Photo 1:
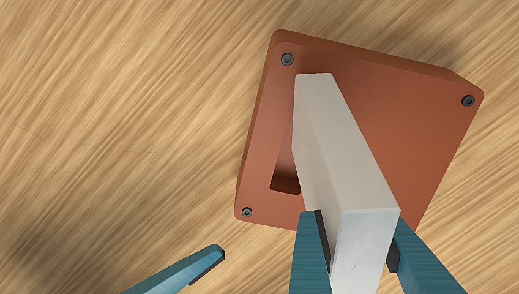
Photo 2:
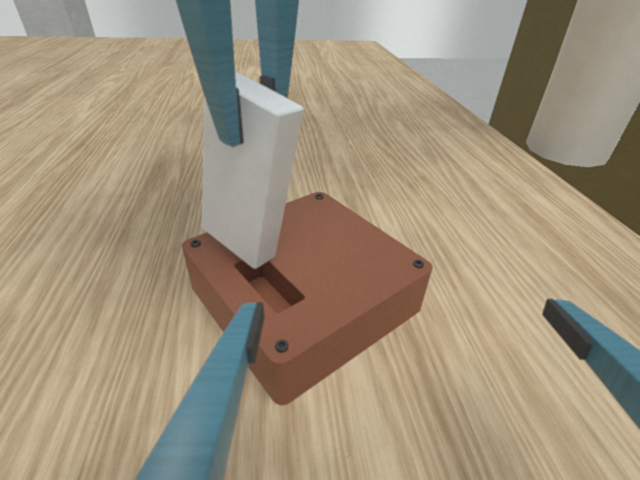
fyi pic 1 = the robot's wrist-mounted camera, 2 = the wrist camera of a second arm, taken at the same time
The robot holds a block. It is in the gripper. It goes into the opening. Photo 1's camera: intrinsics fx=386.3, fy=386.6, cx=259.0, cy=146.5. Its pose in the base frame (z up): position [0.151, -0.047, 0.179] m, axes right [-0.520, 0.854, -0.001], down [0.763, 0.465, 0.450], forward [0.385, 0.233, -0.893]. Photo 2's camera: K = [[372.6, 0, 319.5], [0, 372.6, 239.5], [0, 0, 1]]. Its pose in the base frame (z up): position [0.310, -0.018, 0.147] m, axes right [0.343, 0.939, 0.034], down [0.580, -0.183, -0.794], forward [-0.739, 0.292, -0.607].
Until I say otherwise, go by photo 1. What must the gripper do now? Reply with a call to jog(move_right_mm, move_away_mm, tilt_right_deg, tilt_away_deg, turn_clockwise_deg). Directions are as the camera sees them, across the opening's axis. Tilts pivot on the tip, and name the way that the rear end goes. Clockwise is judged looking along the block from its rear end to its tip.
jog(-9.3, 19.3, -2, -11, 14)
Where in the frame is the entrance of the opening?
(294, 158)
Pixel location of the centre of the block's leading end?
(310, 114)
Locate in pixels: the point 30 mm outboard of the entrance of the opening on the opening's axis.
(302, 202)
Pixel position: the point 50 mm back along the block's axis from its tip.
(346, 219)
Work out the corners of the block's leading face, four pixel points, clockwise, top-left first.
(296, 74), (330, 73), (322, 148), (292, 150)
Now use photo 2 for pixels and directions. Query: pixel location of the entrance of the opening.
(267, 280)
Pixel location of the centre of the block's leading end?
(238, 241)
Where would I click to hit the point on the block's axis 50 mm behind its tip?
(249, 127)
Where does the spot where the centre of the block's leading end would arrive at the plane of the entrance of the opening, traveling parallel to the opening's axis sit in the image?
(239, 252)
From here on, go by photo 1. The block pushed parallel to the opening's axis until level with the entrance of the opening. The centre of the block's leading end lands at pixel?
(308, 108)
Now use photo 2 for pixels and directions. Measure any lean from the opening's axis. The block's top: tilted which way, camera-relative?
Toward the camera.
